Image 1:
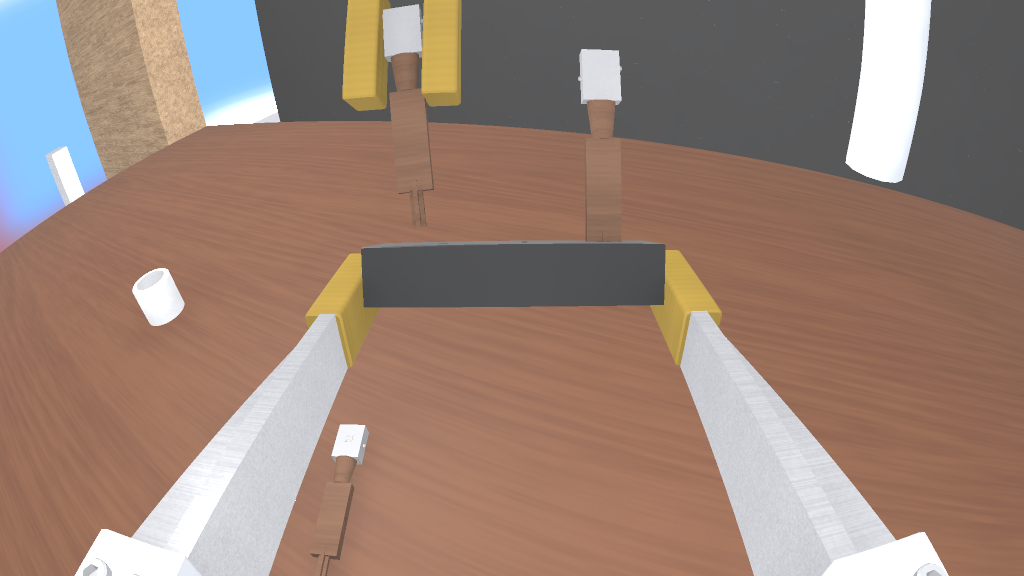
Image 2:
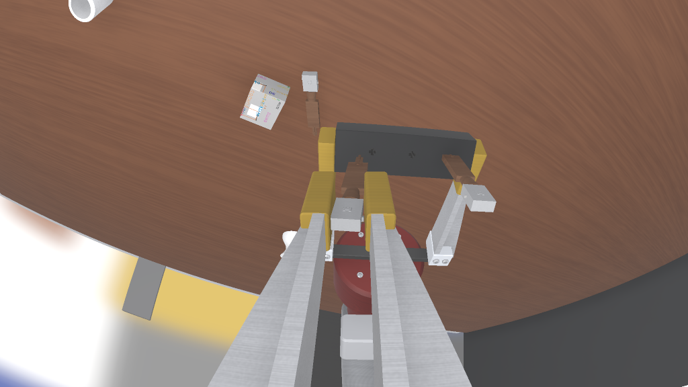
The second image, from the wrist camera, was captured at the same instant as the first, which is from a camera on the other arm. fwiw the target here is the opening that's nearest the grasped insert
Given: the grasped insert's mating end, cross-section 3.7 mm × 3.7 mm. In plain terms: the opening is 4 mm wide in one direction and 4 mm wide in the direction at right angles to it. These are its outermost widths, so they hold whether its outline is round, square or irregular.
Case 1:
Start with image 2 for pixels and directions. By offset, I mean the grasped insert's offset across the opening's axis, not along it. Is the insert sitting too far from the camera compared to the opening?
Yes
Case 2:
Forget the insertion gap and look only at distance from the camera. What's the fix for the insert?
Move it toward the camera.
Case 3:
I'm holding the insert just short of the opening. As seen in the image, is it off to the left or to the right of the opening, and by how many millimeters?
To the left, 7.1 mm
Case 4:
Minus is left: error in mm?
-7.1 mm
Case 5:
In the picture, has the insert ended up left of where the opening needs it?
Yes
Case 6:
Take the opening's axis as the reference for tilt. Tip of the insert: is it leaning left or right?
Right.
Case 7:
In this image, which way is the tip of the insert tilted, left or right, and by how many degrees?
Right, 5.1 degrees
